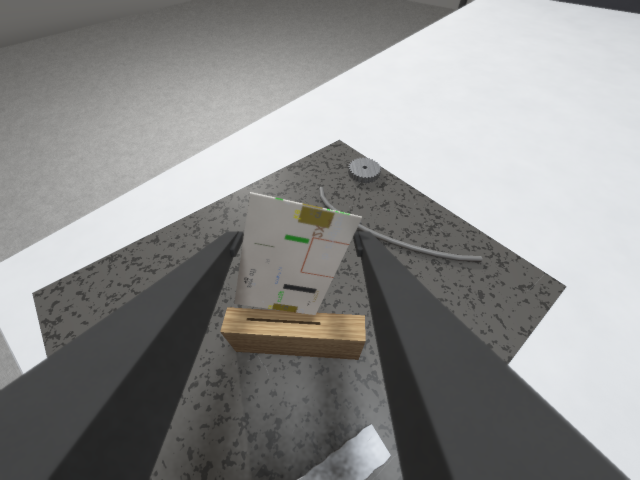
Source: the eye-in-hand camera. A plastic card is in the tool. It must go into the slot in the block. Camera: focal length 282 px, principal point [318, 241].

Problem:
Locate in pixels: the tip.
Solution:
[275, 309]
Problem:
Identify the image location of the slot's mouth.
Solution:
[283, 321]
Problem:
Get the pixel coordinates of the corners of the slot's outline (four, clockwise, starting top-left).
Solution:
[247, 317], [320, 322], [320, 325], [246, 320]
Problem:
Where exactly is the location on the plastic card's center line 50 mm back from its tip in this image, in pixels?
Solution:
[292, 257]
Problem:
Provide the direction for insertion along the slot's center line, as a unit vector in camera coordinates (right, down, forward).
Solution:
[0.01, 0.61, 0.79]
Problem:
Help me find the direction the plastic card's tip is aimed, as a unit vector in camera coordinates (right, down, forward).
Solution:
[-0.27, 0.72, 0.64]
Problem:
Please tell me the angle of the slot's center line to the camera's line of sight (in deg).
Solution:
23 degrees
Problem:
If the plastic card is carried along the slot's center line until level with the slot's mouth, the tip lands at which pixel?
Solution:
[280, 324]
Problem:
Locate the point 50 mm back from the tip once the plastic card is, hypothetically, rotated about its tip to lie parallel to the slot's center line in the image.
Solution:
[263, 269]
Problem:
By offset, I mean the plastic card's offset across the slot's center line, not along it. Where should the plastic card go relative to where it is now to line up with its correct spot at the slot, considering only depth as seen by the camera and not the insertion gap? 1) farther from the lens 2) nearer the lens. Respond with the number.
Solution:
1
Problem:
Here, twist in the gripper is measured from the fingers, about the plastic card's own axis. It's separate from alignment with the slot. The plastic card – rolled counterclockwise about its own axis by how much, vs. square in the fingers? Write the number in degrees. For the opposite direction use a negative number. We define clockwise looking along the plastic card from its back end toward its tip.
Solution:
1
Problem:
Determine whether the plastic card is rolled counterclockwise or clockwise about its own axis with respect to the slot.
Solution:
counterclockwise
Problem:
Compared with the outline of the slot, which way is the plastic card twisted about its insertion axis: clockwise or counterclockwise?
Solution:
It's twisted counterclockwise.
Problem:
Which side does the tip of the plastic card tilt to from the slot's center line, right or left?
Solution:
left
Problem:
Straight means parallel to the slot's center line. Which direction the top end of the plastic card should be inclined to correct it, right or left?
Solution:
It should be inclined to the left.
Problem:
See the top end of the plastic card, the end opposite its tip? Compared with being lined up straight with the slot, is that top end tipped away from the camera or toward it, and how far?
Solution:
Away from the camera, 5 degrees.
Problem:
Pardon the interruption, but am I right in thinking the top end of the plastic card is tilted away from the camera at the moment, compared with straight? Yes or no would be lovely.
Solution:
Yes
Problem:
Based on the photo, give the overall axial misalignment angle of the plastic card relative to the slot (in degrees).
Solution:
19 degrees
